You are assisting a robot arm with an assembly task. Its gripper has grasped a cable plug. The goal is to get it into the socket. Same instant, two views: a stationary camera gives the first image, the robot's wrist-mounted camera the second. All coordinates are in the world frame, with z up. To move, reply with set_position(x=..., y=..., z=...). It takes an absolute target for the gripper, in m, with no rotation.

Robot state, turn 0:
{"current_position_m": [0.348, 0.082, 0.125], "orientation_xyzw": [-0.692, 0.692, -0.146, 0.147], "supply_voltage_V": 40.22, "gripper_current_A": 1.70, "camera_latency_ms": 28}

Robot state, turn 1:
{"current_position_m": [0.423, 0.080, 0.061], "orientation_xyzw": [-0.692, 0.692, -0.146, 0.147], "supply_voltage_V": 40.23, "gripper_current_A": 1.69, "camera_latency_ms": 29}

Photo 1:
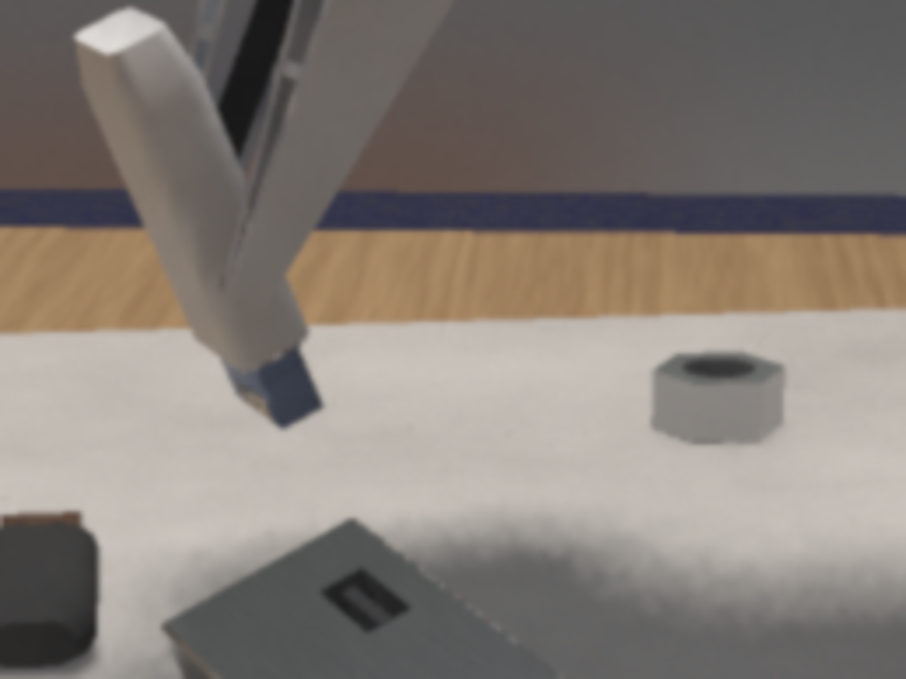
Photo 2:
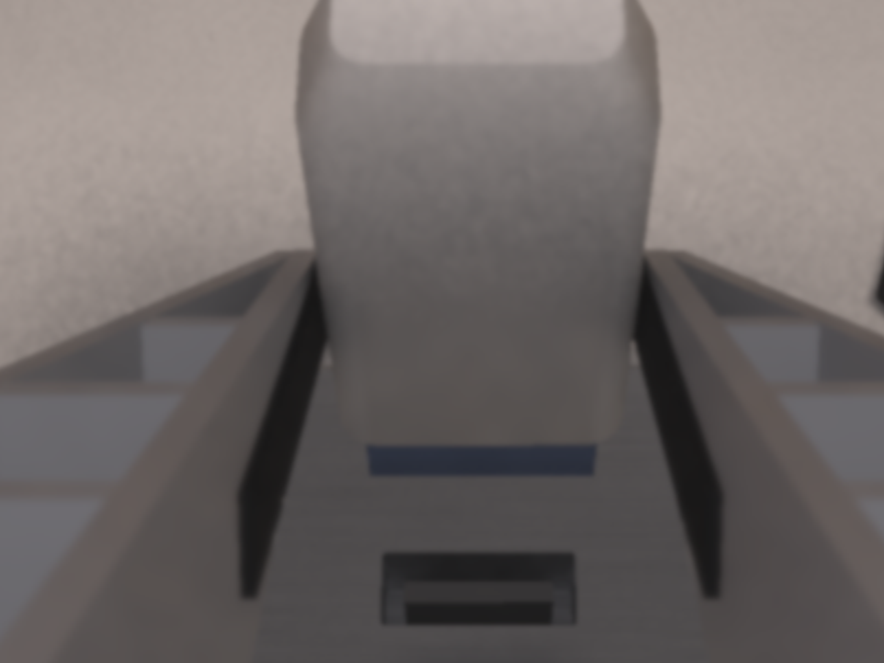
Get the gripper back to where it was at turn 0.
set_position(x=0.348, y=0.082, z=0.125)
